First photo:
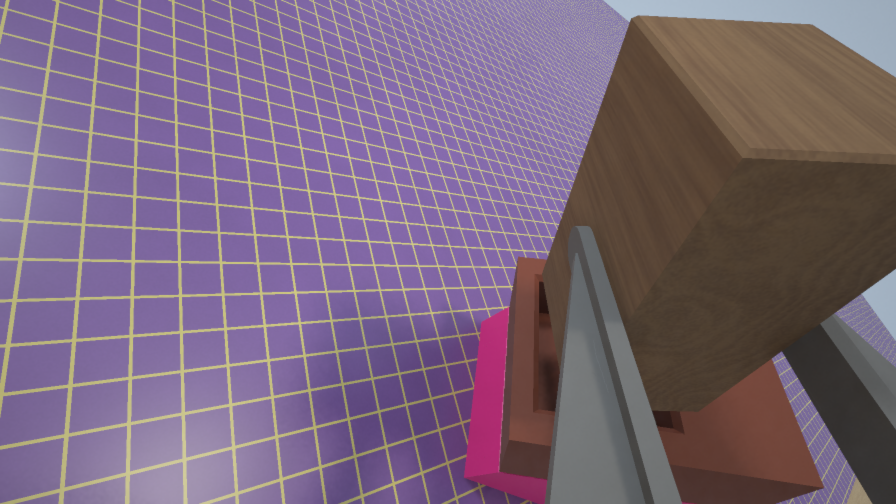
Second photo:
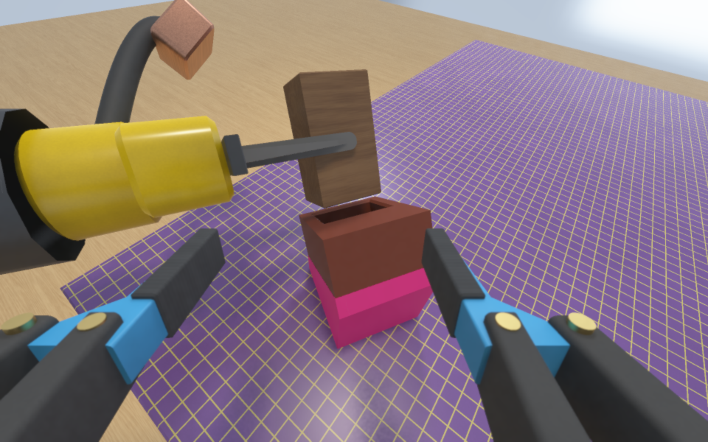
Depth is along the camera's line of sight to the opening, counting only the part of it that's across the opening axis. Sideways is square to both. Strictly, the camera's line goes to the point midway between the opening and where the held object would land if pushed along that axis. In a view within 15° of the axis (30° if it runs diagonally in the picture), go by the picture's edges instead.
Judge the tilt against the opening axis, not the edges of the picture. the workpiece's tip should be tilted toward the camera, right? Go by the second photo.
yes
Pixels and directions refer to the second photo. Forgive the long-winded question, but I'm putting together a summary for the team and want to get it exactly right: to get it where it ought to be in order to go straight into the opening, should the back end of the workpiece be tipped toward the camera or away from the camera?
Away
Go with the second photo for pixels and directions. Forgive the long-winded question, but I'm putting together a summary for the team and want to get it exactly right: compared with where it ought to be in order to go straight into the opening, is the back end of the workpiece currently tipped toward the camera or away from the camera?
Toward
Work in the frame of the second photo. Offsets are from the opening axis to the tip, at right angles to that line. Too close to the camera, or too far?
Too close.
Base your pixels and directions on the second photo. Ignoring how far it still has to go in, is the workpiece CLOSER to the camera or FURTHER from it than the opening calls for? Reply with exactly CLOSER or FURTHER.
CLOSER
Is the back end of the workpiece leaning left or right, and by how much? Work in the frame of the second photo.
Right, 2°
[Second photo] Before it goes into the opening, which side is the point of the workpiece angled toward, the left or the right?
It's angled toward the left.
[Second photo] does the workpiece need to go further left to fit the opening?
no
